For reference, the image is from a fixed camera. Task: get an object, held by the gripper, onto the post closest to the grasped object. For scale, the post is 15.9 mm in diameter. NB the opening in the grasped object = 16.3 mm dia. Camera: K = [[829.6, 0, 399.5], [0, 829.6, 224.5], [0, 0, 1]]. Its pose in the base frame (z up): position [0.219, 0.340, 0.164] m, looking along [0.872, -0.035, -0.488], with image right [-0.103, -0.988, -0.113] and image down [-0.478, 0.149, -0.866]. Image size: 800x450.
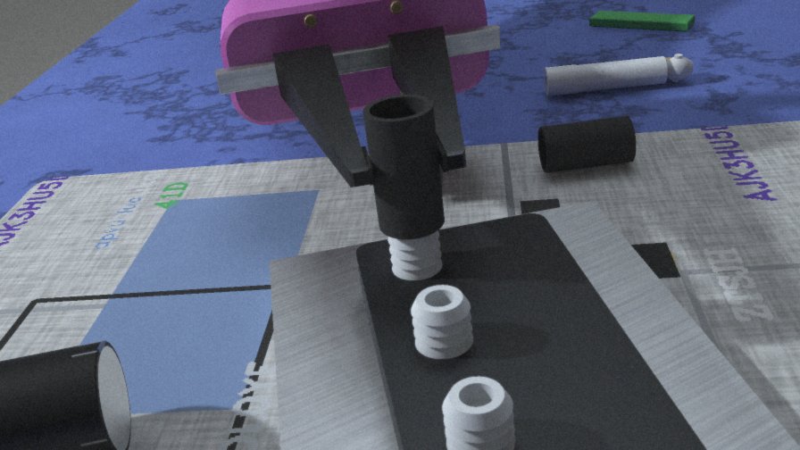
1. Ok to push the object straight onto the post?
Yes. It's lined up and straight, so guide it straight on.

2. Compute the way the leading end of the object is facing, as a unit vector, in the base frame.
[0.00, 0.00, -1.00]

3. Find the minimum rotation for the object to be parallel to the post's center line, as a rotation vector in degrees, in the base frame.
[0, 0, 0]

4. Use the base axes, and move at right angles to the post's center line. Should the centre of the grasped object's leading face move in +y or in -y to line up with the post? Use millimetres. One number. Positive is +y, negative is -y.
0.0
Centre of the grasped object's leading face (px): (411, 223)
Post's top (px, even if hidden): (412, 227)
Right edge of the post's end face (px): (432, 225)
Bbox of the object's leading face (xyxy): [379, 207, 444, 240]
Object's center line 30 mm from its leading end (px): (400, 132)
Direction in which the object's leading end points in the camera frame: [0.11, 0.87, 0.49]
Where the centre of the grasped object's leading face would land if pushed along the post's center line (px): (412, 227)
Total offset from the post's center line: 0.0 mm
